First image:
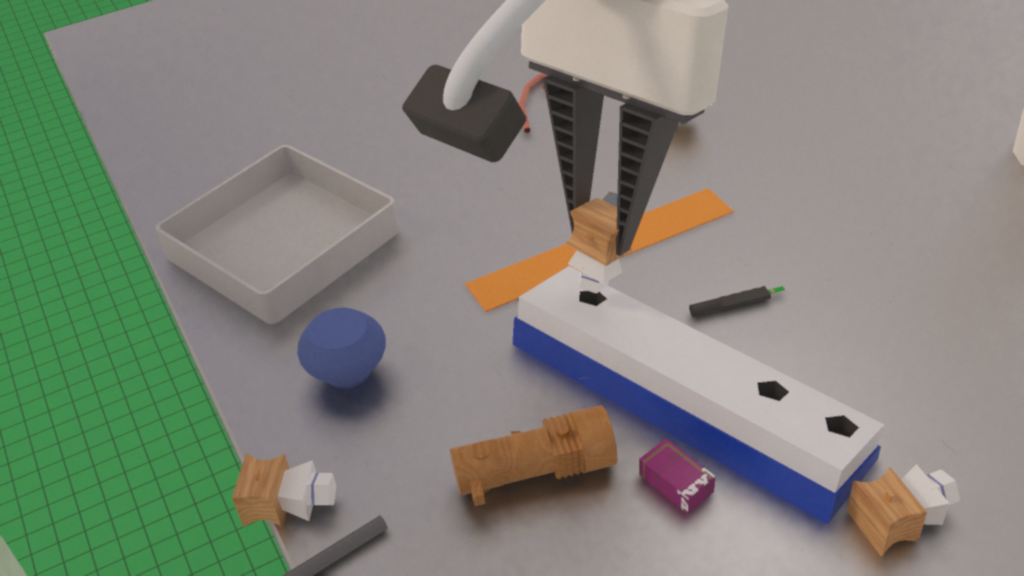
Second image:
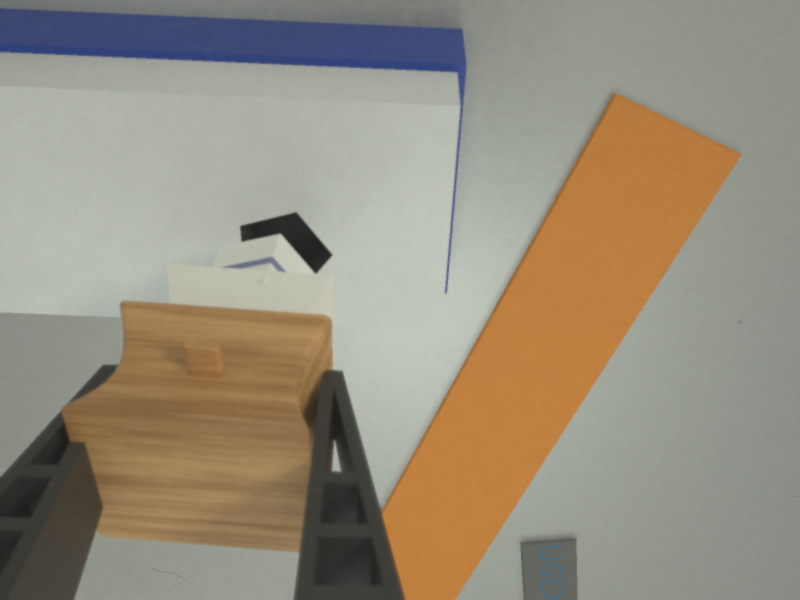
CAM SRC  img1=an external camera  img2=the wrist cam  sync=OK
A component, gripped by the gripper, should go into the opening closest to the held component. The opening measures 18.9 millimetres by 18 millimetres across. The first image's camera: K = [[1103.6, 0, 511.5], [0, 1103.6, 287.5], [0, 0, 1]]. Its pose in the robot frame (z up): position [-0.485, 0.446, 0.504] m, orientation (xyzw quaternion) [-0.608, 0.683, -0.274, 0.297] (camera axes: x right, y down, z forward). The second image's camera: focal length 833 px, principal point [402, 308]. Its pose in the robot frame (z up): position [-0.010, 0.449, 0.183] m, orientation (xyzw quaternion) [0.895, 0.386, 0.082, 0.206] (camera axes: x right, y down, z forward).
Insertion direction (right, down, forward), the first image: [-0.05, 0.83, 0.56]

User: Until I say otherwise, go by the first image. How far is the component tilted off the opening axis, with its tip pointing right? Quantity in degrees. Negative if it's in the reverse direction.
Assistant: -3
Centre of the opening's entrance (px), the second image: [282, 252]

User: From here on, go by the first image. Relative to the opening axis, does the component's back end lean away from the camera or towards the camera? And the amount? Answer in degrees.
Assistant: 1 degree towards

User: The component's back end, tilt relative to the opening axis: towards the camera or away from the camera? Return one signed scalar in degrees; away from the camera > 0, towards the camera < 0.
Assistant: -1
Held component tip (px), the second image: [267, 273]
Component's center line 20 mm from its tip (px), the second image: [243, 343]
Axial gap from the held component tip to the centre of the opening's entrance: 11.9 mm
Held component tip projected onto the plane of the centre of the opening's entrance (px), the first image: [590, 300]
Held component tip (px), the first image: [592, 284]
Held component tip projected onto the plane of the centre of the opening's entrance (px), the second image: [276, 239]
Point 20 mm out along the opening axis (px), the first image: [595, 270]
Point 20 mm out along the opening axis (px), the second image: [267, 313]
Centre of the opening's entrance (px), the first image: [591, 297]
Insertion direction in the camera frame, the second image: [0.02, -0.59, 0.80]

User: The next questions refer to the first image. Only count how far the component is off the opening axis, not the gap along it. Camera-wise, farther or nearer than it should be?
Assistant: Nearer

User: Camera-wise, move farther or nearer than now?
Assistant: Farther
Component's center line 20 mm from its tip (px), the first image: [596, 257]
